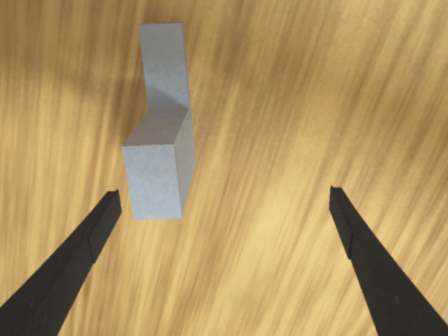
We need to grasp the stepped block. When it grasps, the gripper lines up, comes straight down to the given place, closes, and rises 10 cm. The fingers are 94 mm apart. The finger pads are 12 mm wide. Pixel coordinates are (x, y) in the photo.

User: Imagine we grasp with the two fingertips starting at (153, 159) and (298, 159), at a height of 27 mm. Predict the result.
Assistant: A finger hits the stepped block on the way in.
